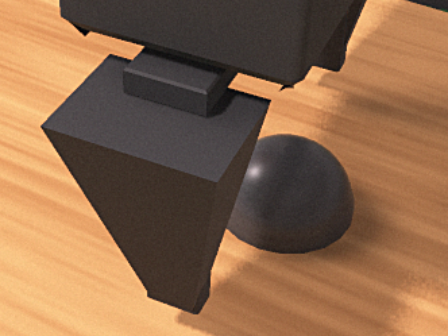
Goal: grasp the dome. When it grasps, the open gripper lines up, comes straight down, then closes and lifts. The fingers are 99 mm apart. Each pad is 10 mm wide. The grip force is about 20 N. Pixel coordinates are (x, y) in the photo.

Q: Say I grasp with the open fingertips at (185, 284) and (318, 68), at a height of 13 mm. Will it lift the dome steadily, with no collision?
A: No
